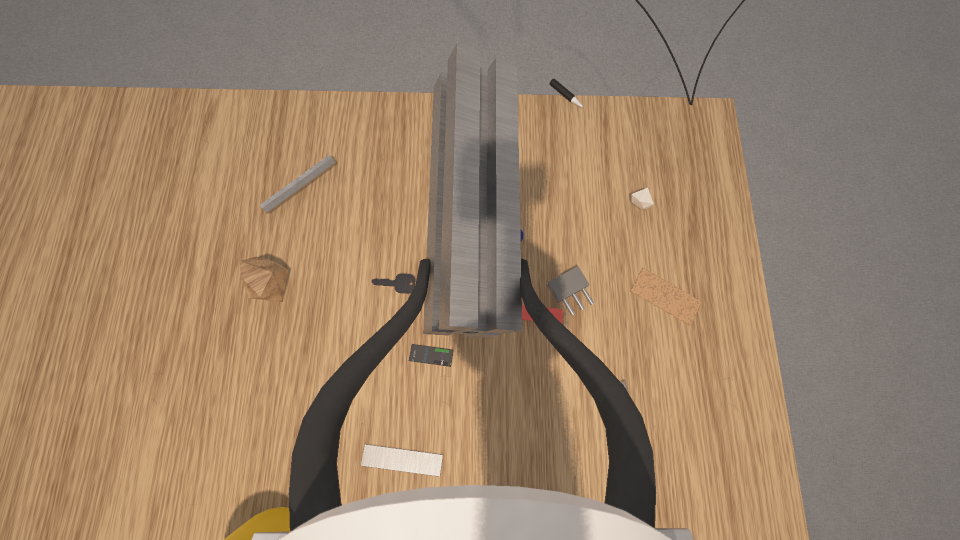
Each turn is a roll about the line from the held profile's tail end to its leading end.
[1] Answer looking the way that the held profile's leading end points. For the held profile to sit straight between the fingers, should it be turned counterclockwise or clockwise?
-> counterclockwise

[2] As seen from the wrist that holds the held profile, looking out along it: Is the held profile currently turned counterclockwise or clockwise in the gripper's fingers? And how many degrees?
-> clockwise, 25°

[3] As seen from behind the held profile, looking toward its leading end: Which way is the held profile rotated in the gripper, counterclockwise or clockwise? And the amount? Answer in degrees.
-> clockwise, 25°

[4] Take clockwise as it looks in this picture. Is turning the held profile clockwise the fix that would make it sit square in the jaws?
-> no
